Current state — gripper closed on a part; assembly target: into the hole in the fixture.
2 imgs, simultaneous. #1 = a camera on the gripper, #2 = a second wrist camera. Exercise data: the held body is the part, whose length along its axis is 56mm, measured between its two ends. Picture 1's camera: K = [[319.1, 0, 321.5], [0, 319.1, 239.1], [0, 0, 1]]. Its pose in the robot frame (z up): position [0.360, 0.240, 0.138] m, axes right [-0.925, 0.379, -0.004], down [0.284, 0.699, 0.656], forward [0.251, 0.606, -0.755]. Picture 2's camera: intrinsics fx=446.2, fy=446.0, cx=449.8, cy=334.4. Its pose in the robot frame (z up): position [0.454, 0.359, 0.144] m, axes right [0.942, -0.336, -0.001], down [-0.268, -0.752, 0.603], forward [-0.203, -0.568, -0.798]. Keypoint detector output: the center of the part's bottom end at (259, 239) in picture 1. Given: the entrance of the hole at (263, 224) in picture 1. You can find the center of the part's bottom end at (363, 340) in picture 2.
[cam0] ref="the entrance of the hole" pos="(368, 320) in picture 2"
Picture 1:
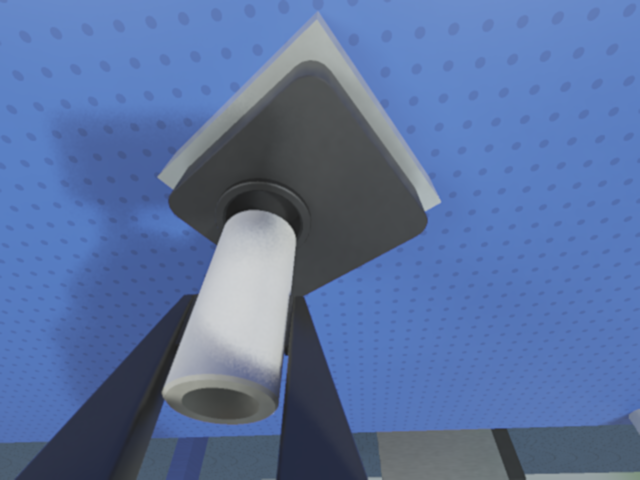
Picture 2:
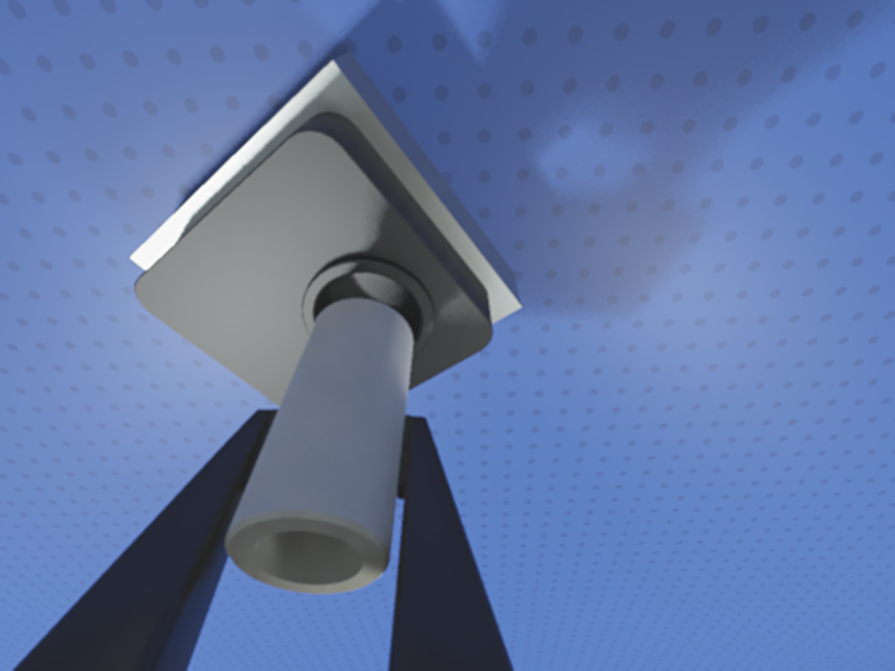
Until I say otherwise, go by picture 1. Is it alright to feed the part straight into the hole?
Yes. It's lined up and straight, so guide it straight in.
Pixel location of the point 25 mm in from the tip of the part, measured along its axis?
(246, 294)
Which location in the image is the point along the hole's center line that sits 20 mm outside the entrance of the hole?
(254, 261)
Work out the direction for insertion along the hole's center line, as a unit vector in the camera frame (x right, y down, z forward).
[0.00, -0.66, 0.75]
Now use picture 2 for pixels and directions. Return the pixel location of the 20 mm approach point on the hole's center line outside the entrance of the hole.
(356, 368)
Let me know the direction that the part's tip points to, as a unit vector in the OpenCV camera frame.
[0.00, -0.60, 0.80]
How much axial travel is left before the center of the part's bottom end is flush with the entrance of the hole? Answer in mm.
9 mm
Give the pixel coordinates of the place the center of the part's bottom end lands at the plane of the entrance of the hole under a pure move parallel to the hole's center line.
(368, 320)
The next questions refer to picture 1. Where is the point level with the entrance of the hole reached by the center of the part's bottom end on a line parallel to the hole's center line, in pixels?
(263, 223)
